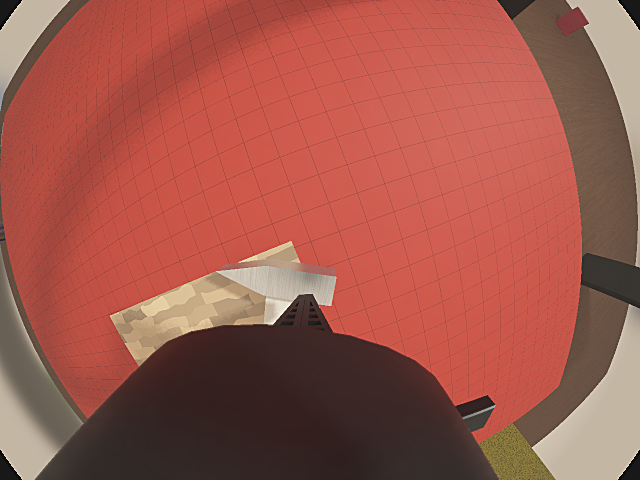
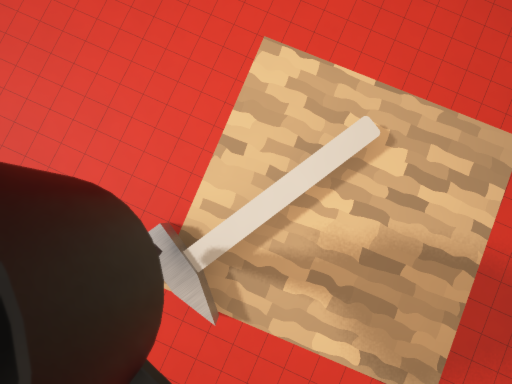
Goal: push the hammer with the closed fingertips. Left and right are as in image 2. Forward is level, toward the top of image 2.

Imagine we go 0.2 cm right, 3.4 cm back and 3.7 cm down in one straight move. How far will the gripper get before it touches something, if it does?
About 3.4 cm
